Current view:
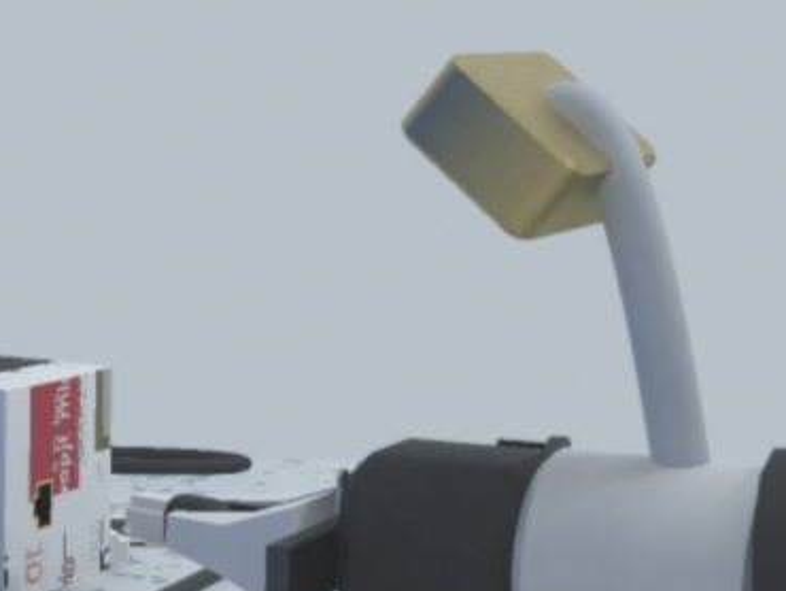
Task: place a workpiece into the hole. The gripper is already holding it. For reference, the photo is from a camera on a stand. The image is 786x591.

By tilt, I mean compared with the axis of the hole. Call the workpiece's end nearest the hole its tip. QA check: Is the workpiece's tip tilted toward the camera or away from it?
The tip is tilted 16° away from the camera.
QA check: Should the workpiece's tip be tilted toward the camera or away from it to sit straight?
The tip should be tilted 16° toward the camera.
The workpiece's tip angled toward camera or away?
away
